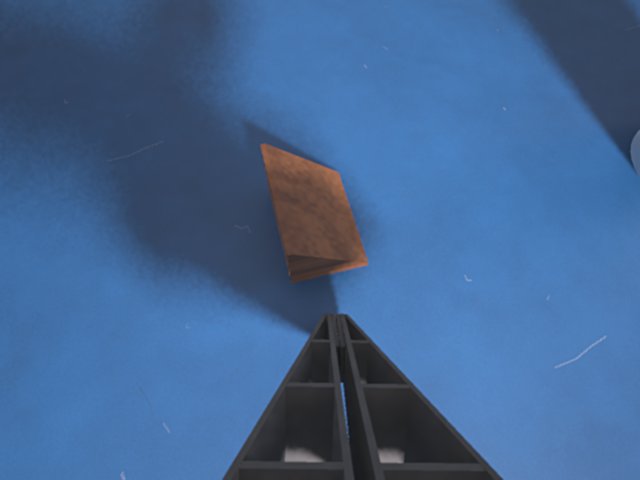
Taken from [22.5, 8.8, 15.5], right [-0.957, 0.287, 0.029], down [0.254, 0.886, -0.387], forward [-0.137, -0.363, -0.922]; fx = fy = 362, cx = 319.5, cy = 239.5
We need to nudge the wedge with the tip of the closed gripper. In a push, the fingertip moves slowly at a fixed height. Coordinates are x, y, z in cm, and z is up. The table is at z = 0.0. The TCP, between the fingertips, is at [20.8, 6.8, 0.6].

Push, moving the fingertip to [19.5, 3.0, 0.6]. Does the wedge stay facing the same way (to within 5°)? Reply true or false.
false

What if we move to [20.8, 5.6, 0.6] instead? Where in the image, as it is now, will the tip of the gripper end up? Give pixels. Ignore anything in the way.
[325, 299]
